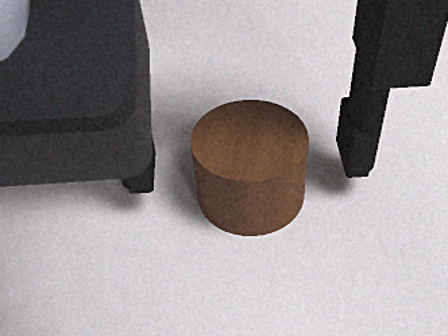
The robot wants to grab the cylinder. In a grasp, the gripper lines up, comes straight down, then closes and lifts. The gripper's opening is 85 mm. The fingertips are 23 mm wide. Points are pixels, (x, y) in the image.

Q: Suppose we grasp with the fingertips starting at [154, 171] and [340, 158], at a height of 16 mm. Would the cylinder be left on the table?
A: No
